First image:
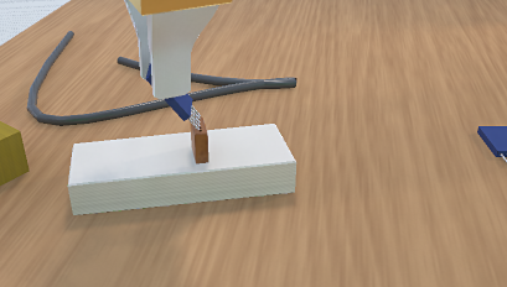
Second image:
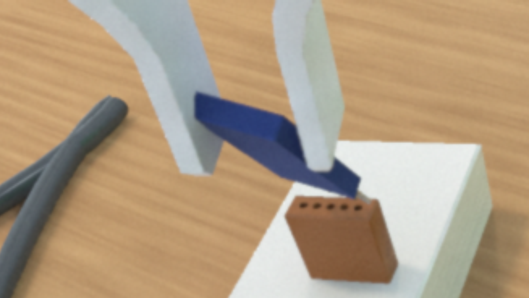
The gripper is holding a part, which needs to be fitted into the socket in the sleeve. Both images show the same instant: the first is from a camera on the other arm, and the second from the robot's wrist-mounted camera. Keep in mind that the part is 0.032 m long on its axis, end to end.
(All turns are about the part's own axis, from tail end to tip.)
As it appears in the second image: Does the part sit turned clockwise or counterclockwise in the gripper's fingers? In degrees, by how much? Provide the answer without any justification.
21.2 deg clockwise
